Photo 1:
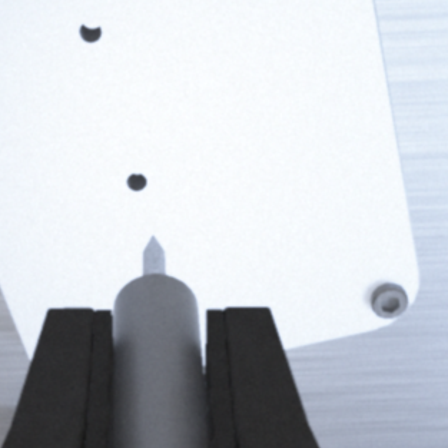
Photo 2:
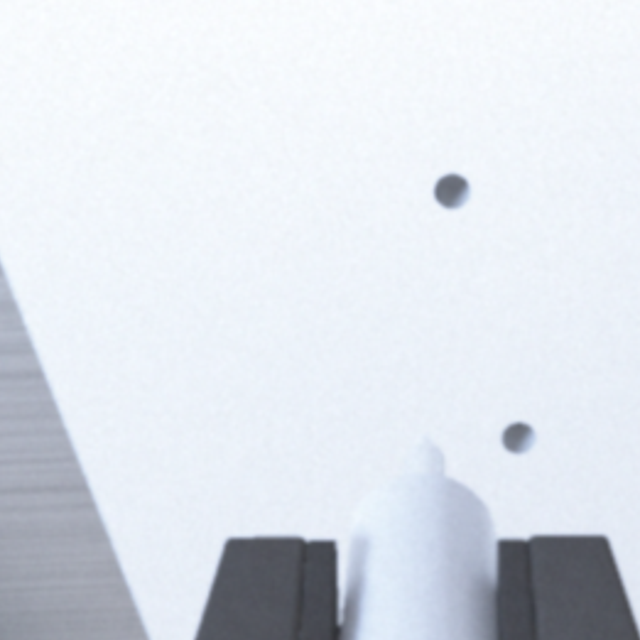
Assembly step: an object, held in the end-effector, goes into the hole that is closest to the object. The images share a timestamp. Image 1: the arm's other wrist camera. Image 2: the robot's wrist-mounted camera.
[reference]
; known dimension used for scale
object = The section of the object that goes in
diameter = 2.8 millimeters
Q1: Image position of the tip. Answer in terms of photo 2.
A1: (425, 435)
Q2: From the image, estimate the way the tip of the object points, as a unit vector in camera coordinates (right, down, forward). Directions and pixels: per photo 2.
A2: [0.00, -0.52, 0.85]
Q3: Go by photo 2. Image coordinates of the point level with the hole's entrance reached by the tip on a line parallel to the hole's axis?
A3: (423, 279)
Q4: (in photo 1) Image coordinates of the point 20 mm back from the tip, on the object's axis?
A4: (156, 328)
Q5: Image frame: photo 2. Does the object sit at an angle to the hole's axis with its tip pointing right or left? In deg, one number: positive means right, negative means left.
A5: 1.0
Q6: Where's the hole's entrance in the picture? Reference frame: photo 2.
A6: (452, 191)
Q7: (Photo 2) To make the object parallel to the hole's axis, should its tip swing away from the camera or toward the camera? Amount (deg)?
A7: 1.3 degrees toward
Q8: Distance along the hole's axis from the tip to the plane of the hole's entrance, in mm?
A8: 29.6 mm
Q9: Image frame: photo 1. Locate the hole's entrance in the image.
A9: (136, 182)
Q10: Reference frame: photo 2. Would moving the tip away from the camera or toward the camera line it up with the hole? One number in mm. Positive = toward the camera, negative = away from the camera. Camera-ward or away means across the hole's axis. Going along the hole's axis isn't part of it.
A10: 7.6
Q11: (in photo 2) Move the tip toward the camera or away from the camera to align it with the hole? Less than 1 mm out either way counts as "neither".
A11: toward
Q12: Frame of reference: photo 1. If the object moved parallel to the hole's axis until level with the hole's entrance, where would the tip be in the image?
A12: (153, 133)
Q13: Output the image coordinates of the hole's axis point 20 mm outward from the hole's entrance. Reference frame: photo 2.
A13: (457, 285)
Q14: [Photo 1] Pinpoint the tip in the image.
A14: (153, 236)
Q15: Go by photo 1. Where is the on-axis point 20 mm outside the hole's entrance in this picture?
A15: (135, 251)
